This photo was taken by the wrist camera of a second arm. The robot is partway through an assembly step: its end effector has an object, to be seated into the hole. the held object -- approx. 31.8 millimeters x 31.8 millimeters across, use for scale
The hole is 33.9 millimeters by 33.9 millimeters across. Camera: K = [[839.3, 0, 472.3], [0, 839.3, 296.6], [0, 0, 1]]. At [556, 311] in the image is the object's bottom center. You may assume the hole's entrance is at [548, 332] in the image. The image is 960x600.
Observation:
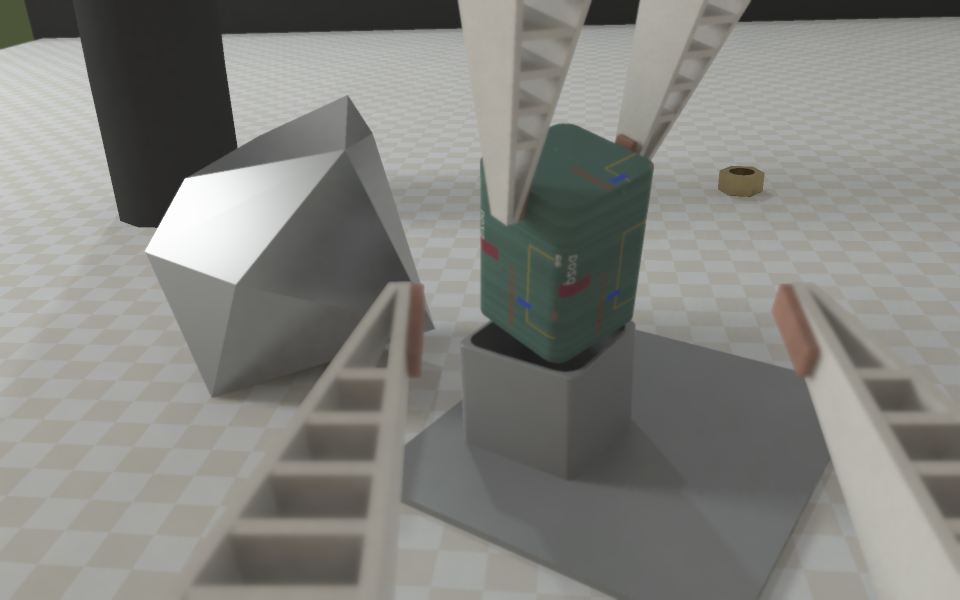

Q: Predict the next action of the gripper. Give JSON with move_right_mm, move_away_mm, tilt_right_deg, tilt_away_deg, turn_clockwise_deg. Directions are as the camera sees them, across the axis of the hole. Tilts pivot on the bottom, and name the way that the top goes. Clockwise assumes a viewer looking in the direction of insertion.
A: {"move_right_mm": -2.1, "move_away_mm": -1.6, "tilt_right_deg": -3, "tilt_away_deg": 13, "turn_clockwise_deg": -15}
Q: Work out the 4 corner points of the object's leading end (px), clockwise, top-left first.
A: [473, 308], [556, 263], [639, 315], [556, 368]
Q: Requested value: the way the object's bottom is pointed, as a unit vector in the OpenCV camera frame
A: [0.01, 0.79, 0.62]
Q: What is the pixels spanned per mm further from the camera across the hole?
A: 1.7
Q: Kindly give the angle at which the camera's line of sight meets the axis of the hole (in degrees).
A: 62°
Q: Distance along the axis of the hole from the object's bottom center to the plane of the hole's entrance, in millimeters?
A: 5.5 mm
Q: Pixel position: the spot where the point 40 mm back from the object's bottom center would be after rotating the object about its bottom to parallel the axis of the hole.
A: [557, 169]
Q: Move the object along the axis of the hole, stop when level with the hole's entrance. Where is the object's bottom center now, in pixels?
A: [556, 329]
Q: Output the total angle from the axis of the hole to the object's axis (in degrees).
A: 13°
